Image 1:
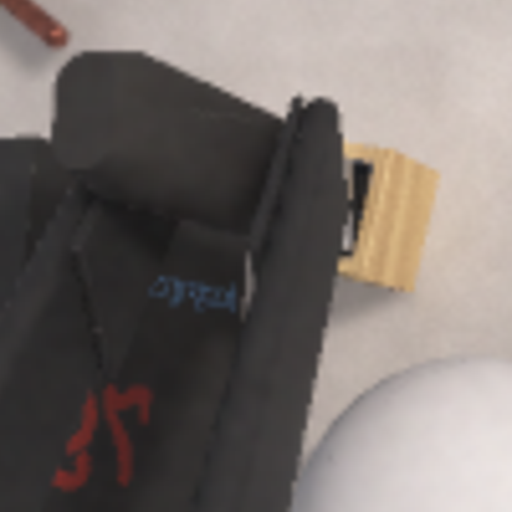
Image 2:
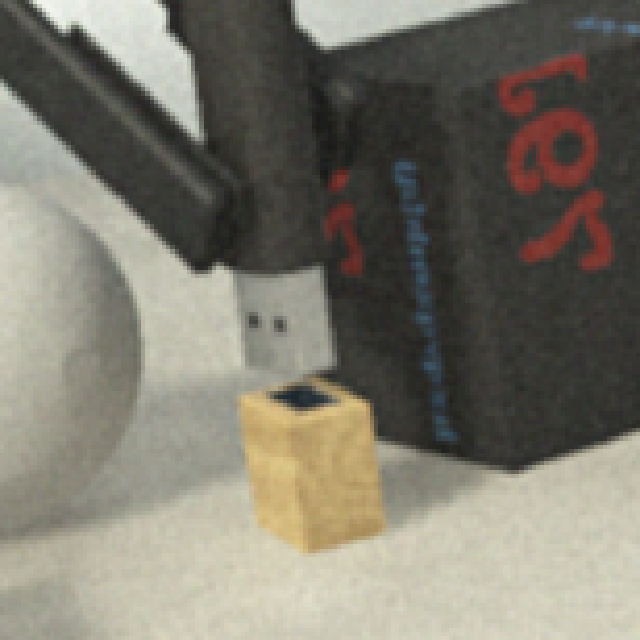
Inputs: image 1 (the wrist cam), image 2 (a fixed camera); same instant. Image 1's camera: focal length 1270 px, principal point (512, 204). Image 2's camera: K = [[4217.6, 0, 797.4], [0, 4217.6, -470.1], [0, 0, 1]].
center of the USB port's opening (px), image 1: (345, 207)
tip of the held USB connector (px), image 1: (336, 205)
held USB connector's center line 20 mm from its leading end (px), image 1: (252, 173)
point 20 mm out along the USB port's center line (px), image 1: (264, 176)
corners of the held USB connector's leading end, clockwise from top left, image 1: (320, 161), (351, 157), (352, 250), (320, 253)
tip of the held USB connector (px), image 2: (290, 366)
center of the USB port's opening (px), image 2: (302, 398)
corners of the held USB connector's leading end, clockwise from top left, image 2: (244, 366), (276, 356), (336, 366), (304, 377)
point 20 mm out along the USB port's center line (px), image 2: (277, 226)
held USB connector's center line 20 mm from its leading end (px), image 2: (265, 195)
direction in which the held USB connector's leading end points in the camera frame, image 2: [0.13, 0.99, 0.06]
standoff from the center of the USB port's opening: 3.8 mm
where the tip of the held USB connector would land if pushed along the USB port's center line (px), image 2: (294, 399)
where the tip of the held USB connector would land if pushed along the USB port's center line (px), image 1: (350, 210)
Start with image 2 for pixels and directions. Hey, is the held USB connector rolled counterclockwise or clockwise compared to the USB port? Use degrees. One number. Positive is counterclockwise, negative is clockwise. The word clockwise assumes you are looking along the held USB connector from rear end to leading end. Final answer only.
15
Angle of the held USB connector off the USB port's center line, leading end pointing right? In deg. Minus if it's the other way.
0
